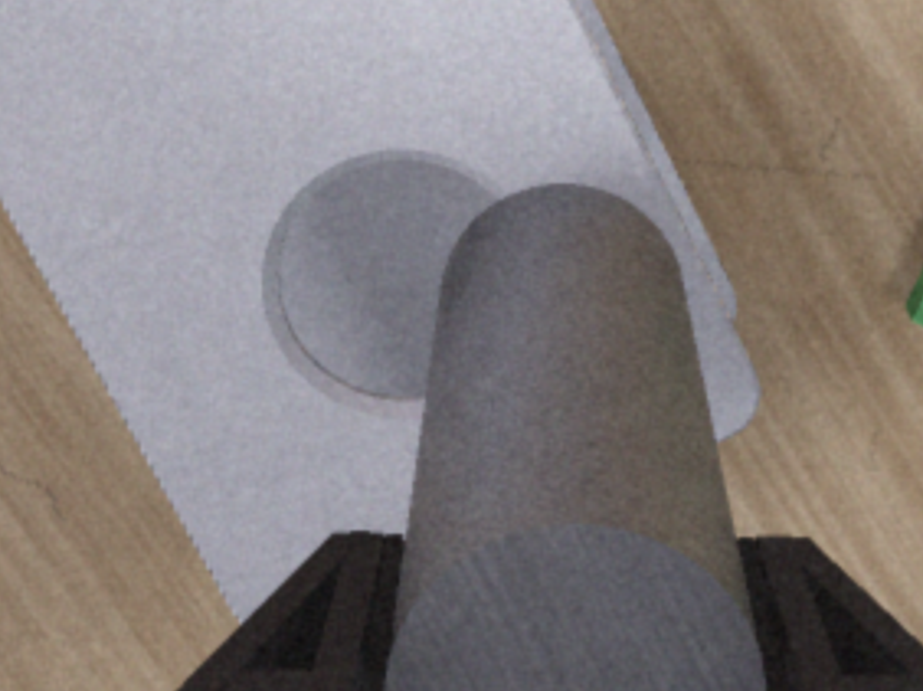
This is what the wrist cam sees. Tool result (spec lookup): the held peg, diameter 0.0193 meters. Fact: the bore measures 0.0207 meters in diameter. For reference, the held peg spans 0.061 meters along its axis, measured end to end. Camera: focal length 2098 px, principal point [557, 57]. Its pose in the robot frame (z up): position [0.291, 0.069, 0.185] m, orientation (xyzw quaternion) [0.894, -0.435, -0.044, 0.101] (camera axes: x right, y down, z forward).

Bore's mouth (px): [403, 286]
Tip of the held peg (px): [562, 301]
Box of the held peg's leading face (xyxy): [440, 183, 684, 416]
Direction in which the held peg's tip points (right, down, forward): [-0.01, -0.22, 0.98]
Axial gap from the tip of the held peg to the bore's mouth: 4.8 mm
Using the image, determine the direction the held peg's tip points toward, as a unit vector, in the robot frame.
[0.00, 0.00, -1.00]
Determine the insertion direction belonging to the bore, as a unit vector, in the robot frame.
[0.00, 0.00, -1.00]
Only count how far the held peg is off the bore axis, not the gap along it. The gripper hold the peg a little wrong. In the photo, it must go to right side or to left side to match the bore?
Left side
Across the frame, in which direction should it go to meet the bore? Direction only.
left
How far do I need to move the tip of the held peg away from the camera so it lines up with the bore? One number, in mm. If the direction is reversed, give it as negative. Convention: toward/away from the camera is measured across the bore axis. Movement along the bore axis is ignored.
+1.4
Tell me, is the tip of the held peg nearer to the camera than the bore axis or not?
Yes
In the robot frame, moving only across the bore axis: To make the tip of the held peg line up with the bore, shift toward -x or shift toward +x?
-x
